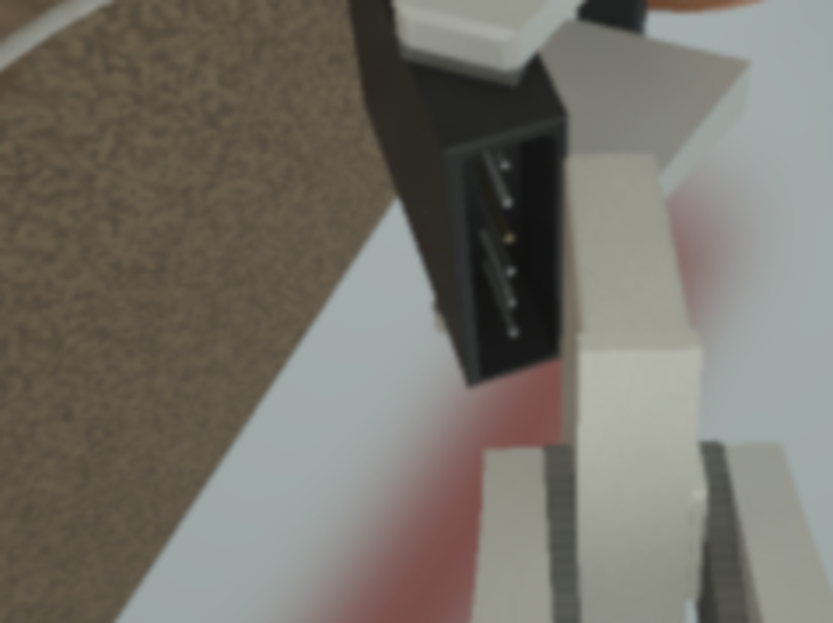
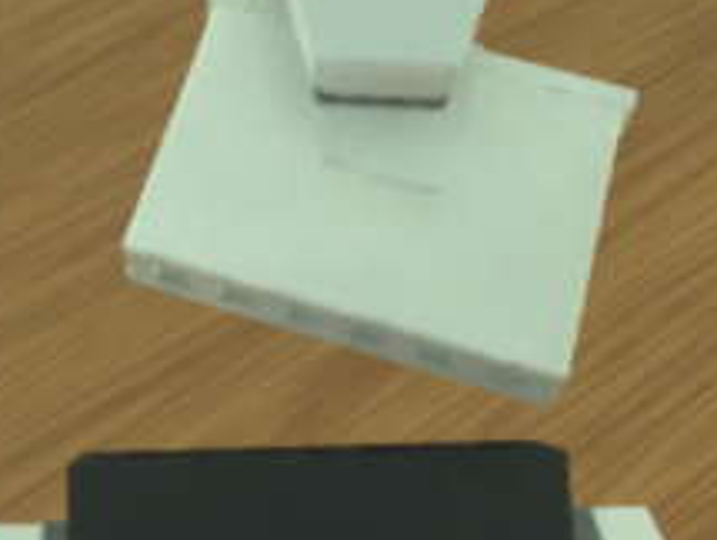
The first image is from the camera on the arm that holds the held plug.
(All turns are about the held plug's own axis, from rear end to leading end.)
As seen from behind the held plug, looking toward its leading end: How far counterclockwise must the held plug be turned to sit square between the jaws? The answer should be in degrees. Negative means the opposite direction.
0
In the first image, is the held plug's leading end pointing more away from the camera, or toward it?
Away
